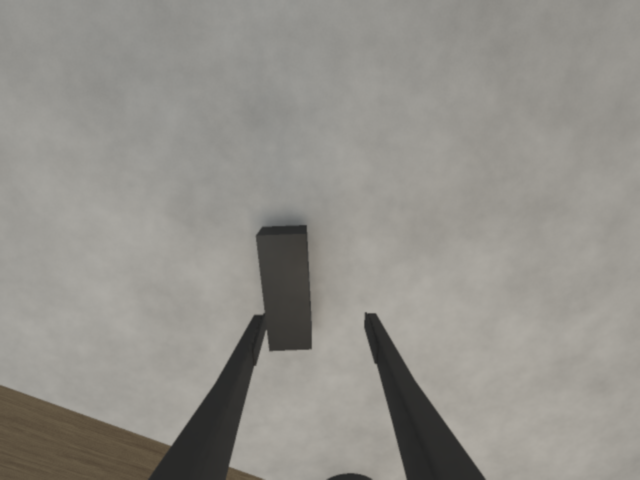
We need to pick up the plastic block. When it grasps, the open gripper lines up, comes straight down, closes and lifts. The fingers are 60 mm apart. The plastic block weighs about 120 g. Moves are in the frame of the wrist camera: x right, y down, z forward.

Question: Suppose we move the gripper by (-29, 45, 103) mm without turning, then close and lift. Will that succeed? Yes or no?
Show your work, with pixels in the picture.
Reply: Open fingertips: (259, 332) and (318, 331)
Their height above the table: 8 mm
Way in: clear.
The fingers overlap it by 20 mm from their tips.
Width at the pads: 40 mm
Once gripped, the pads press on it head-on.
Weight: about 120 g
Center of mass: (287, 289), 54 mm horizontally from the middle of where it's gripped
The pads can hold that.
Answer: Yes

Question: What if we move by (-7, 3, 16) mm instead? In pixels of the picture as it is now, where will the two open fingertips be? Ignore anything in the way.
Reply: (261, 316) and (350, 315)

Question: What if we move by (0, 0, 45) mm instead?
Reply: (278, 302) and (354, 301)
